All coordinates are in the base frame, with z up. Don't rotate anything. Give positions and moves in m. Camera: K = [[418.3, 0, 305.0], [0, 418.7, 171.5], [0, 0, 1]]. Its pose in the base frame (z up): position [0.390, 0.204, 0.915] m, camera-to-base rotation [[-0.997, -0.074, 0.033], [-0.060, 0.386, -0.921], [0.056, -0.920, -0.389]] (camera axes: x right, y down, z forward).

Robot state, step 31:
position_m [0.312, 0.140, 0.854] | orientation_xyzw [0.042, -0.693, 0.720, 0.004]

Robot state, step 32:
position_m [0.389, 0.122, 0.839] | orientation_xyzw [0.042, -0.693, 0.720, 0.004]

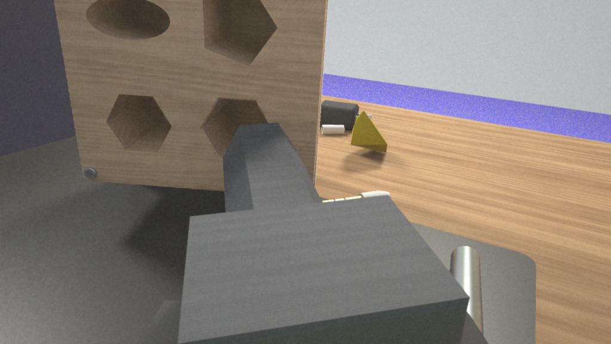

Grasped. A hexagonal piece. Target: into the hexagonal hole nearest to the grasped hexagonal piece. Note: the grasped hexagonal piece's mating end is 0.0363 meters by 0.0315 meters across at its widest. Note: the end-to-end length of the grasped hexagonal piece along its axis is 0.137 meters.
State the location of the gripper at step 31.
[0.312, 0.140, 0.854]
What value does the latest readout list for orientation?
[0.042, -0.693, 0.720, 0.004]
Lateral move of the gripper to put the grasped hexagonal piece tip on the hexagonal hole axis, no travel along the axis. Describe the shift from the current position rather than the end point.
[0.015, 0.000, 0.005]
